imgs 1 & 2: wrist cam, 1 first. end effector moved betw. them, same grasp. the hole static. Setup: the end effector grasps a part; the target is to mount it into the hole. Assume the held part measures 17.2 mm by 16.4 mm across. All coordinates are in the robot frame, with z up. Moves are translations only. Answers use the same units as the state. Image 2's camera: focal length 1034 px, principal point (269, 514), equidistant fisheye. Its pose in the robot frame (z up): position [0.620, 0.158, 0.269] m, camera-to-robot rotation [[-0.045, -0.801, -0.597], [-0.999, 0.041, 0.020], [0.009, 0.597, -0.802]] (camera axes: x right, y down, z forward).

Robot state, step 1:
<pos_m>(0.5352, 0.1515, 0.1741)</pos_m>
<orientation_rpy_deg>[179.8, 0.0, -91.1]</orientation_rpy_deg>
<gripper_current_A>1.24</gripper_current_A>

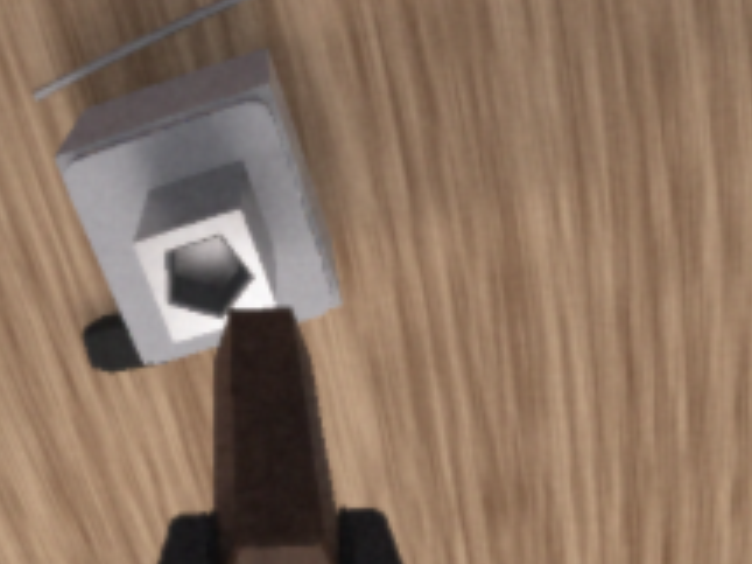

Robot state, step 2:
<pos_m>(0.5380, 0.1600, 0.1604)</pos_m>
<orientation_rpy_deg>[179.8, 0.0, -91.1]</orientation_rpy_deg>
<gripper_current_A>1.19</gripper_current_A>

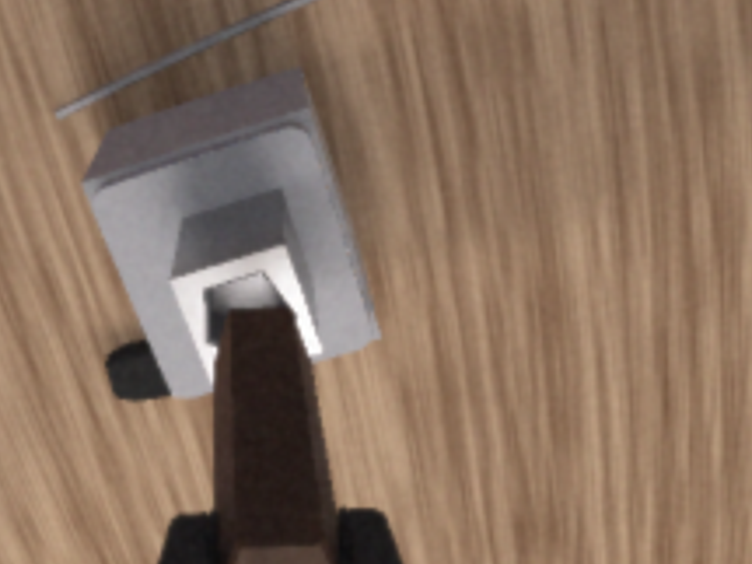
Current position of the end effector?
(0.5380, 0.1600, 0.1604)
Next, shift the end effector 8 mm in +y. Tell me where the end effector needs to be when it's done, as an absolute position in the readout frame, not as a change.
(0.5380, 0.1680, 0.1604)
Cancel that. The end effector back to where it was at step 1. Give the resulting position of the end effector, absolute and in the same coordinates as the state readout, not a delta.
(0.5352, 0.1515, 0.1741)
